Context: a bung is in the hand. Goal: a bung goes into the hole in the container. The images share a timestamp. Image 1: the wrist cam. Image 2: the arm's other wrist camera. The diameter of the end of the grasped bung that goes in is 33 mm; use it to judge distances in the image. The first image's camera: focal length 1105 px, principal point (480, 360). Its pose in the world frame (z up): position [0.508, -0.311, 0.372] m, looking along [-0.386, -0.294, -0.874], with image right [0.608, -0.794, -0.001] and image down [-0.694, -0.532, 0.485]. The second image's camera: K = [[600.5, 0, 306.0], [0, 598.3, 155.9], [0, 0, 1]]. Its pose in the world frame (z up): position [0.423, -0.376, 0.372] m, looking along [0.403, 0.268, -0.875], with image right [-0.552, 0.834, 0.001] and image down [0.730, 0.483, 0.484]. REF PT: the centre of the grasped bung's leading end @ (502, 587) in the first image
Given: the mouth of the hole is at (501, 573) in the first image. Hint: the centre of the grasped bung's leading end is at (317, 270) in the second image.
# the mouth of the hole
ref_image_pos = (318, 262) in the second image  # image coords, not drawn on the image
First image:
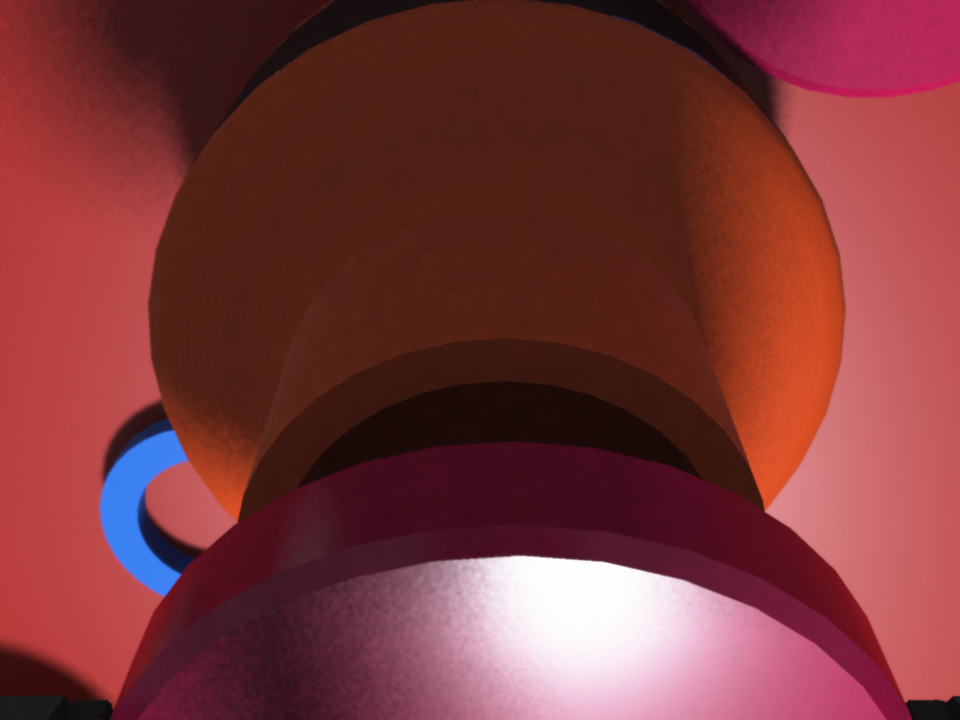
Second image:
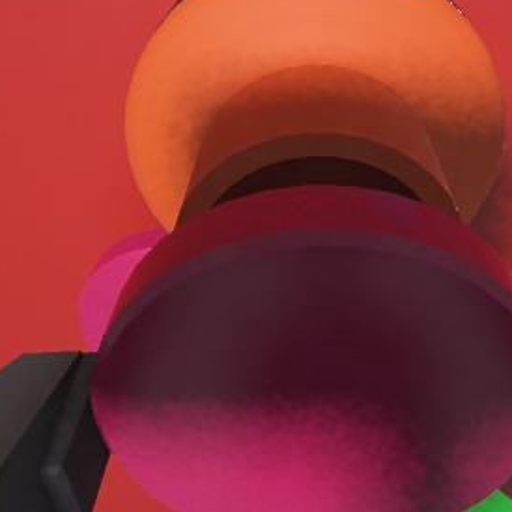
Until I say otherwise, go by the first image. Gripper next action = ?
It's lined up and straight, so slide it straight in.
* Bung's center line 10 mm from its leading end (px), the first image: (505, 688)
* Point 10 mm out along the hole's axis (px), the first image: (503, 671)
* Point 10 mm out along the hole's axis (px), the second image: (319, 314)
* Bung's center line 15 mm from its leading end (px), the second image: (320, 356)
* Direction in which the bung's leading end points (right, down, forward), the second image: [0.00, -0.48, 0.88]
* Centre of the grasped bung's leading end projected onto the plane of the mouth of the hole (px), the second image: (317, 262)
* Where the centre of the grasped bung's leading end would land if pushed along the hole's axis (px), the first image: (502, 573)
